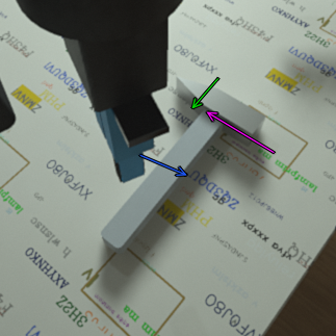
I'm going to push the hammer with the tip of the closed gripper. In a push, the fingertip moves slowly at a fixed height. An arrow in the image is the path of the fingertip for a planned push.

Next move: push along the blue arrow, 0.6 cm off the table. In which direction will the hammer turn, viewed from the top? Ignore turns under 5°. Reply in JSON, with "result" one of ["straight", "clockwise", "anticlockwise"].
{"result": "anticlockwise"}
